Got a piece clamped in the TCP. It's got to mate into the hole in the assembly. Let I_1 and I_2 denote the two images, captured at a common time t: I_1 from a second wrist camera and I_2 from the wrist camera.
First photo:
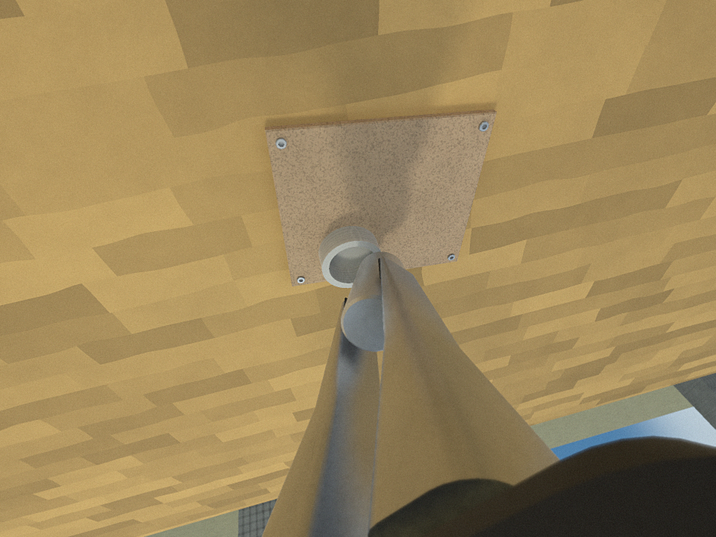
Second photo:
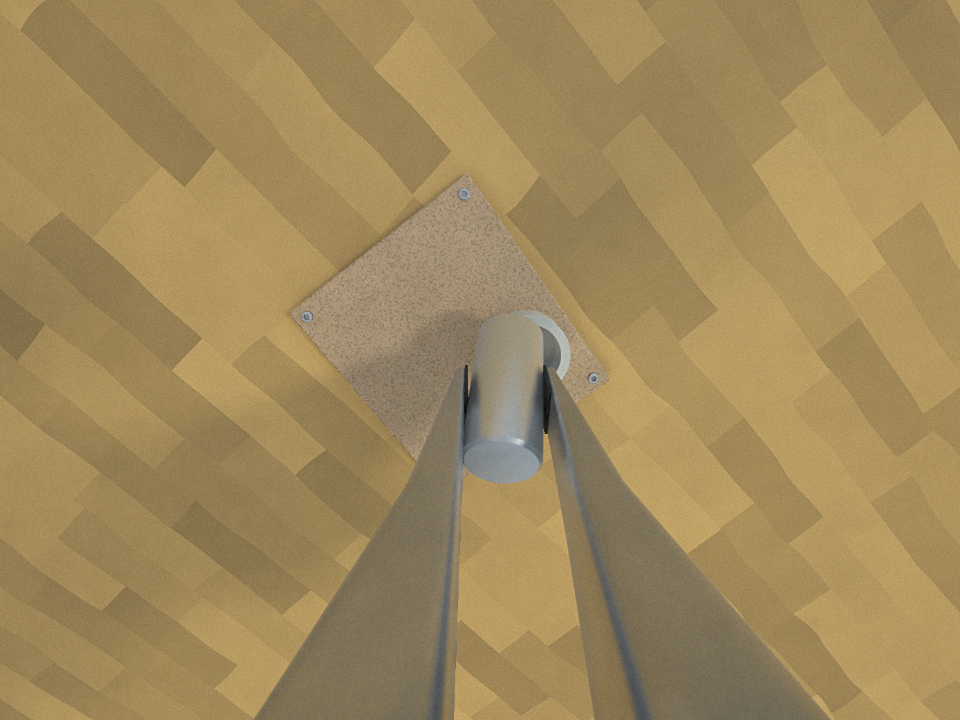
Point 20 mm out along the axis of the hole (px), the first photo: (362, 293)
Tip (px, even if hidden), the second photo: (510, 336)
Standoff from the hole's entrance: 9.1 mm

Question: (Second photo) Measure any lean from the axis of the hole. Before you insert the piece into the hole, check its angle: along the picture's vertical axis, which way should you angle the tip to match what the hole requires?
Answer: Down

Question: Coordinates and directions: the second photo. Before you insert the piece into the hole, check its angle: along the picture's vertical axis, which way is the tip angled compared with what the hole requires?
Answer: Up
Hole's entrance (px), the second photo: (528, 356)
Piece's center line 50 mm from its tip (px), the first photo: (372, 321)
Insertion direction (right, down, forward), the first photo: [-0.22, -0.67, 0.71]
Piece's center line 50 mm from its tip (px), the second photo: (501, 454)

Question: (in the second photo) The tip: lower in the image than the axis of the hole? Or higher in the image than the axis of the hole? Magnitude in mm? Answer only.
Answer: Higher, 10.0 mm

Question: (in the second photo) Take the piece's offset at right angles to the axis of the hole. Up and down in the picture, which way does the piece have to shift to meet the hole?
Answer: Down
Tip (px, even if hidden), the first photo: (381, 273)

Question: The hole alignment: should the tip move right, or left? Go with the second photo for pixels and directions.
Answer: Right

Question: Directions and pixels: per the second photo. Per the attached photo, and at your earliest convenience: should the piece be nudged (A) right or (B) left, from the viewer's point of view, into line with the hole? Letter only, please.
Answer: A
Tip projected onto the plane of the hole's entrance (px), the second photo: (508, 331)
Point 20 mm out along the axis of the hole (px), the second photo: (535, 372)

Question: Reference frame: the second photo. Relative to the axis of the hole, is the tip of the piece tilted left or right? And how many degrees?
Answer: Right, 6°
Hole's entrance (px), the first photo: (353, 265)
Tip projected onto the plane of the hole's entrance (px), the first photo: (377, 261)

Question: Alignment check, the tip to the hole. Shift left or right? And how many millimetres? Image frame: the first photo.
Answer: Left, 12.5 mm

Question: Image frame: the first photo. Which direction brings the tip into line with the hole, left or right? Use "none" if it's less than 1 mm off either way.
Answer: Left
